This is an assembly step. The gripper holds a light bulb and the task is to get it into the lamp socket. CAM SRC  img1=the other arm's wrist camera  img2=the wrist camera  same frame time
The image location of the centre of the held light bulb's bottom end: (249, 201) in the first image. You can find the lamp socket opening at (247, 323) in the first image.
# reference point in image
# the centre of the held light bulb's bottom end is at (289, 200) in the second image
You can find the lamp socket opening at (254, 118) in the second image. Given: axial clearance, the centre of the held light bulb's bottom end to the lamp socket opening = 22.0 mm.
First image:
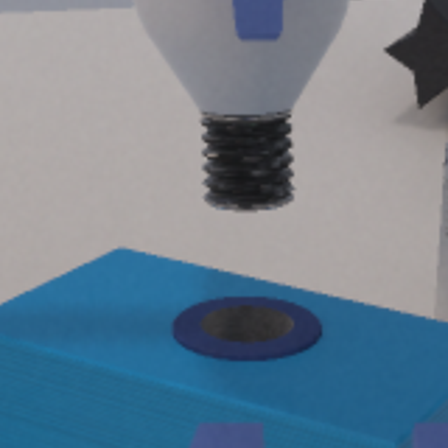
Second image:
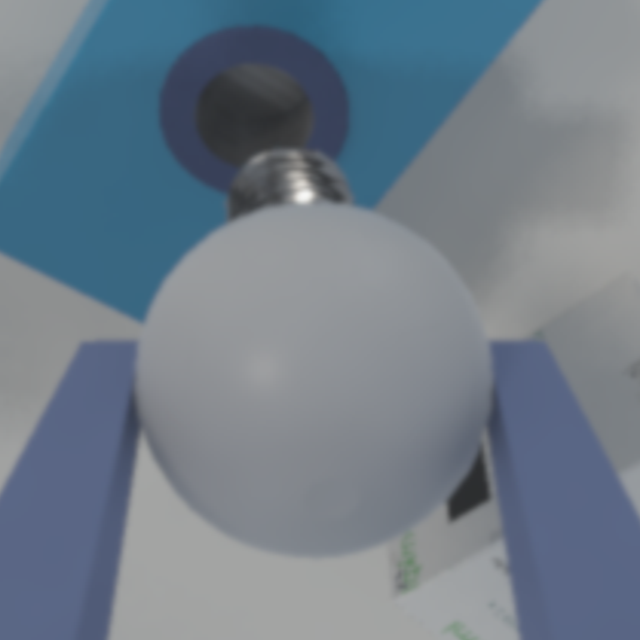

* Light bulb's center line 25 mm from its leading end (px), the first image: (244, 61)
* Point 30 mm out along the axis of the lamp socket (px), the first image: (247, 167)
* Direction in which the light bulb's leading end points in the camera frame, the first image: [0.00, 0.93, 0.37]
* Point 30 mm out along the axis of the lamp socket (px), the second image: (245, 229)
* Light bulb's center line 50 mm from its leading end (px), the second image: (323, 445)
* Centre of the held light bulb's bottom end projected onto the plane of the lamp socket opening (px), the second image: (291, 122)
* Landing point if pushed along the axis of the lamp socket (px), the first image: (249, 312)
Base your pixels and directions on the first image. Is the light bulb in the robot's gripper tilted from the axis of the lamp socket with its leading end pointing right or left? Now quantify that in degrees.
Right, 2.0°
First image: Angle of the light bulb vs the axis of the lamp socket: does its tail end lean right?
No
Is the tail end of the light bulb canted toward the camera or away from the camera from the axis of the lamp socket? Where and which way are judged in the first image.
Away
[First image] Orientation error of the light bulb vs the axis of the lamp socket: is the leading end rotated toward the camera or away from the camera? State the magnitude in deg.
Toward, 4.8°
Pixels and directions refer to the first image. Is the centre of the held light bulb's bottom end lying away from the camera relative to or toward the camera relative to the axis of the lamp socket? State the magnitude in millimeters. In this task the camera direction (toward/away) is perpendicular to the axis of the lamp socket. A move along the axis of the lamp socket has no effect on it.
Away, 5 mm
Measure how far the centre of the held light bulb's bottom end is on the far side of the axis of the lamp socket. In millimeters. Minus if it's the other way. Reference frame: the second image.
0
